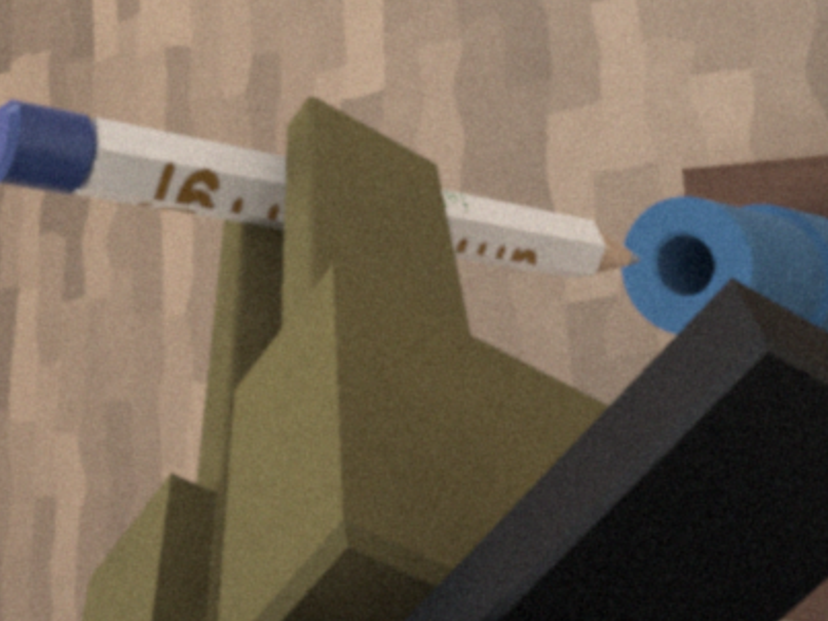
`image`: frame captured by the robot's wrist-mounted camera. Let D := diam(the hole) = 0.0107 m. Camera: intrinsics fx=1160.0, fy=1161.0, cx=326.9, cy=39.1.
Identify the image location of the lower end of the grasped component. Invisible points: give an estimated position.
[637, 259]
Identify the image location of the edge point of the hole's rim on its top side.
[686, 234]
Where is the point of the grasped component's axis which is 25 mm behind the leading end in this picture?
[526, 238]
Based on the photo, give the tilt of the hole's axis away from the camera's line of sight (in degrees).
24.1
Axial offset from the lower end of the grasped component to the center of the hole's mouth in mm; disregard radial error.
18.1 mm
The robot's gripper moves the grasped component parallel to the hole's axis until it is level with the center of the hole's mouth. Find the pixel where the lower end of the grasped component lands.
[684, 265]
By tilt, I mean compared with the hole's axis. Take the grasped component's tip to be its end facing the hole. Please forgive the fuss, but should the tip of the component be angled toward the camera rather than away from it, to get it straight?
No
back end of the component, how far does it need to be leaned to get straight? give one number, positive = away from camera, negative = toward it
-15.5°
